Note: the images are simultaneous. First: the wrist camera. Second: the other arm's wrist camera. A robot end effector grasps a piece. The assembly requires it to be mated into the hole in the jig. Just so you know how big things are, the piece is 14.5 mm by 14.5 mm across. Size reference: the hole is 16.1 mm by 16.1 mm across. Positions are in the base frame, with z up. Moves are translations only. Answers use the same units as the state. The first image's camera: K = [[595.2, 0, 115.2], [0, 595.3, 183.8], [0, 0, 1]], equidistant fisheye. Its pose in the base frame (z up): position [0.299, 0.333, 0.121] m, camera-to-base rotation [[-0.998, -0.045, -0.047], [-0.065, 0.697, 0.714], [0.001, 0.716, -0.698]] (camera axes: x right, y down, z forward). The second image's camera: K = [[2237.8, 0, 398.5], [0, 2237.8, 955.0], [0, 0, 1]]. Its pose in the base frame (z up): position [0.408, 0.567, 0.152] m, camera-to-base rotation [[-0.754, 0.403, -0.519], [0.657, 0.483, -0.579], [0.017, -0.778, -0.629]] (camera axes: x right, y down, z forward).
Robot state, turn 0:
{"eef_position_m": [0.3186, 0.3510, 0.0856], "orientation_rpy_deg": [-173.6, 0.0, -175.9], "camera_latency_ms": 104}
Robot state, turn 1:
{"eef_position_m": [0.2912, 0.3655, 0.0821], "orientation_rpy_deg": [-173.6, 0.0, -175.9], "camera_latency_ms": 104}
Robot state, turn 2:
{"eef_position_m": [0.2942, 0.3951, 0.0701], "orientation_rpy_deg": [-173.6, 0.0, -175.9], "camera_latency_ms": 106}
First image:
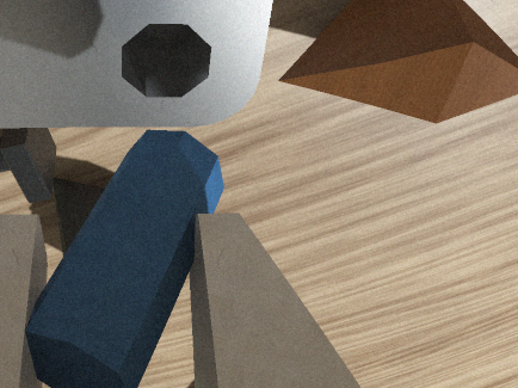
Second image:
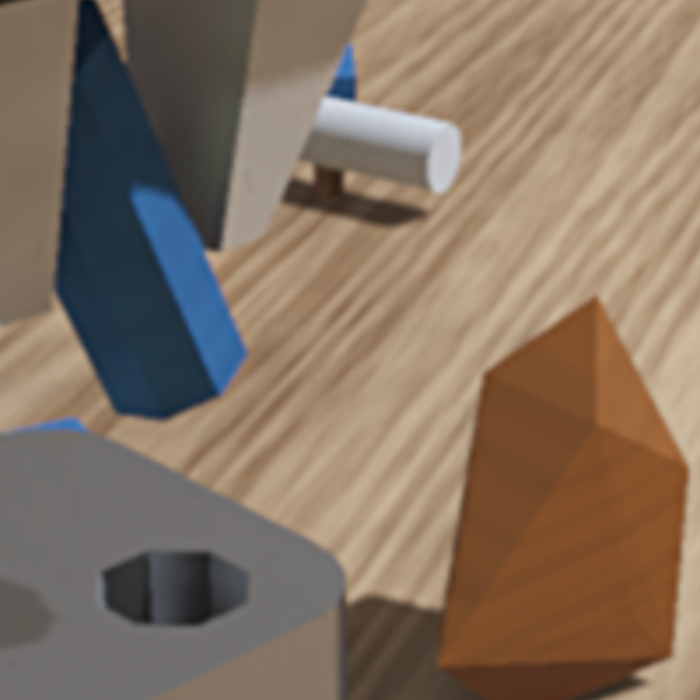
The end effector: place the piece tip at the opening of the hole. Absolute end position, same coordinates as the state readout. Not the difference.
[0.2943, 0.3931, 0.0443]
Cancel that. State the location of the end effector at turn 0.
[0.3186, 0.3510, 0.0856]
